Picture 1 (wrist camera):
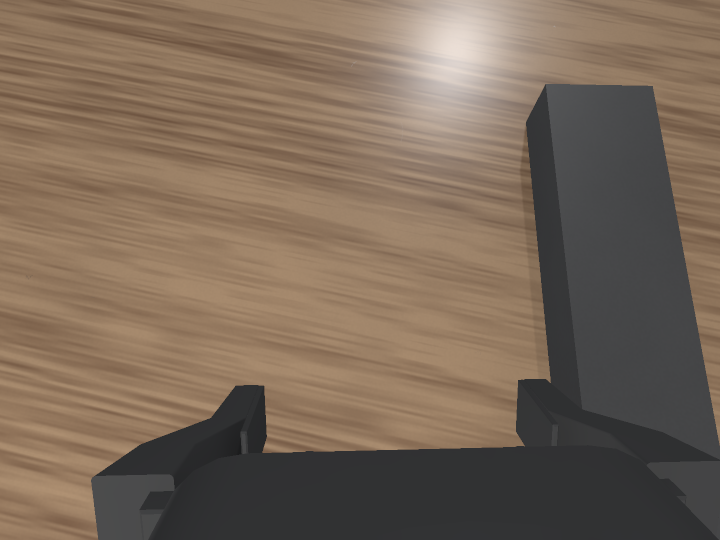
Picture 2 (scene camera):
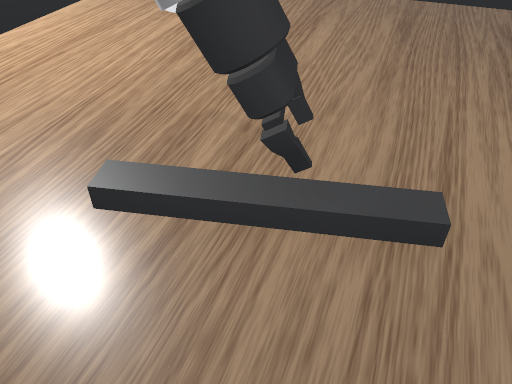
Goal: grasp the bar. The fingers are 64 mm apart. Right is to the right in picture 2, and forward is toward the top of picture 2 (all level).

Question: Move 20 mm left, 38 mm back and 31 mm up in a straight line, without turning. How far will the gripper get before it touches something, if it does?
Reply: All the way
